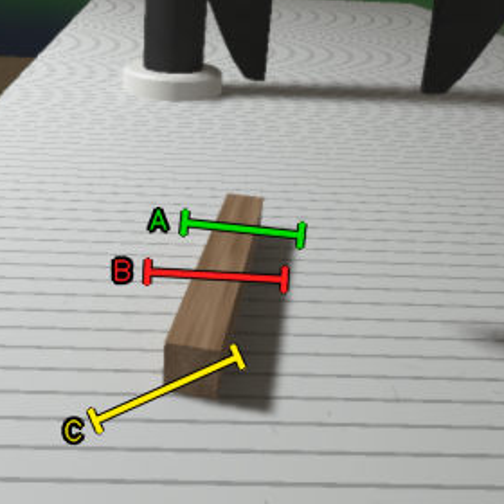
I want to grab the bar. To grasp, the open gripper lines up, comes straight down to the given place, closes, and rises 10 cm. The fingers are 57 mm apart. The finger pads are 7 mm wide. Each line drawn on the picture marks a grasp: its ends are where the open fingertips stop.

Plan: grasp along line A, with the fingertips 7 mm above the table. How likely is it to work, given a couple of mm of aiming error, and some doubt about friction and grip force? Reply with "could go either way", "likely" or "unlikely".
likely
